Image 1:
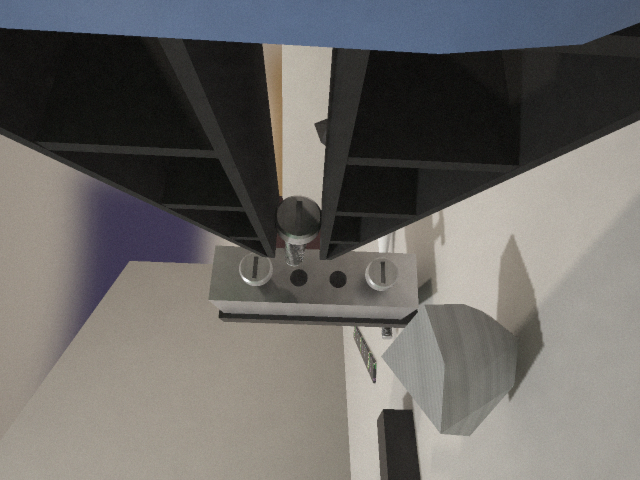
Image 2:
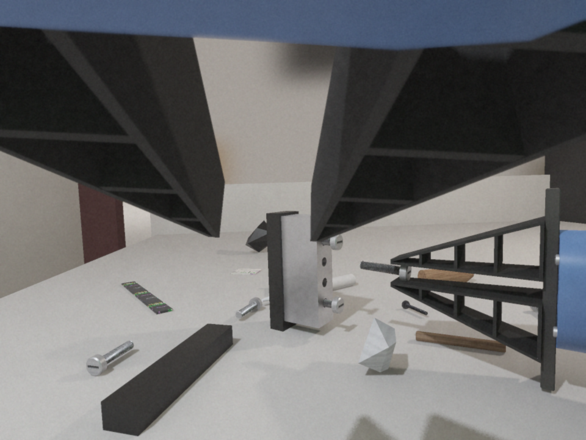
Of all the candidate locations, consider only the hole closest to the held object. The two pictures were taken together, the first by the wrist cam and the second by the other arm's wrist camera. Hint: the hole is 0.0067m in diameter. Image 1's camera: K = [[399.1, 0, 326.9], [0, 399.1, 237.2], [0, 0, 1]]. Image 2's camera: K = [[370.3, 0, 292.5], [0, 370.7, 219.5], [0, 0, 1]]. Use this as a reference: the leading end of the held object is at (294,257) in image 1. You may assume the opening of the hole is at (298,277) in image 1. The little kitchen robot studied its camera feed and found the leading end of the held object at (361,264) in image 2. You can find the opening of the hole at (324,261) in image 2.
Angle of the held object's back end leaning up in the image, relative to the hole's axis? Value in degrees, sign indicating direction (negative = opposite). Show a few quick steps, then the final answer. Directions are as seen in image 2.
Tip at (361,264)
30 mm back along its center line: (406,271)
If it were straight, that would be at (406,269)
The difference has a component of 2.8 px down in the image
At about 1.63 px/mm, that's 2.8 / 1.63 = 1.7 mm
Its back end leans asin(1.7 / 30) = 3° that way, so its tip points up in the image
So: -3
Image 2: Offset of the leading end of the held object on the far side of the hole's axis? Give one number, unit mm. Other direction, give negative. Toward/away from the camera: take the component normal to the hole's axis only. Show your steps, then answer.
Image 2: tip at (361,264), hole at (324,261)
Image 1: tip at (294,257), hole at (298,277)
Let g be the gap along the axis, d the offset away from image 2's camera, and s the offset downward in image 2
s ≈ -0.7 mm
In image 2 it looks 24.5 mm out along the axis: 0.87 g + 0.49 d = 24.5
In image 1 it looks 6.3 mm out along the axis: 0.24 g + 0.91 d - 0.34 s = 6.3
Solving: g = 28.7 mm, d = -0.9 mm
So: -0.9
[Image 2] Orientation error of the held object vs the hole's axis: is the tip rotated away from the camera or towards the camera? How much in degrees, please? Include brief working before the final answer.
Tip at (361,264)
30 mm back along its center line: (406,271)
If it were straight, that would be at (406,269)
The difference has a component of 0.6 px away from the camera
At about 0.5 px/mm, that's 0.6 / 0.5 = 1.2 mm
Its back end leans asin(1.2 / 30) = 2° that way, so its tip points towards the camera
So: towards, 2°
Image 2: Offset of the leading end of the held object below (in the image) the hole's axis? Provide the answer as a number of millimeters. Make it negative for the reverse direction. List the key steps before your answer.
Tip at (361,264), hole at (324,261)
Gap along the axis ≈ 28.6 mm
Pushed straight in, it lands at (323,260)
Its miss has a component of 0.9 px up in the image
Scale that way ≈ 1.43 px/mm
Offset = 0.9 / 1.43 = 0.6 mm
So: -0.6
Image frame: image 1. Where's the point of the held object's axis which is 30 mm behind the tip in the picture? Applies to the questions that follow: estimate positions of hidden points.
(298,218)
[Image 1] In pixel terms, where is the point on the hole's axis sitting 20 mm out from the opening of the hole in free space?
(297,262)
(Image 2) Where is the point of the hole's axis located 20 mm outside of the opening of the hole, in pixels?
(349,264)
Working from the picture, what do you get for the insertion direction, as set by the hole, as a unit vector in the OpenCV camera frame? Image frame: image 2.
[-0.82, -0.02, 0.57]
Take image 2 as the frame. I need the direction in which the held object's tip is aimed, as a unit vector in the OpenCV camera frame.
[-0.84, -0.09, 0.54]
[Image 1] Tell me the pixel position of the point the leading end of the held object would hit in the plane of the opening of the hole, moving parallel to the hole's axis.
(296,279)
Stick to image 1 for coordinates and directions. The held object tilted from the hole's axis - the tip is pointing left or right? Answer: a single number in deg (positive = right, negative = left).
-4
